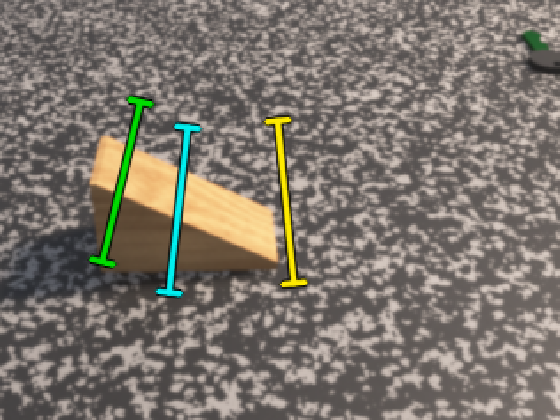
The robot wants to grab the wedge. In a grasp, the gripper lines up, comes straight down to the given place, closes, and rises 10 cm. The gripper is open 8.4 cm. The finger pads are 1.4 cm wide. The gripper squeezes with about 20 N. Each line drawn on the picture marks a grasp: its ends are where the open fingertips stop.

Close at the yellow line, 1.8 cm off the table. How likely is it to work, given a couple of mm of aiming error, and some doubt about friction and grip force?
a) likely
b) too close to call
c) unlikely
c
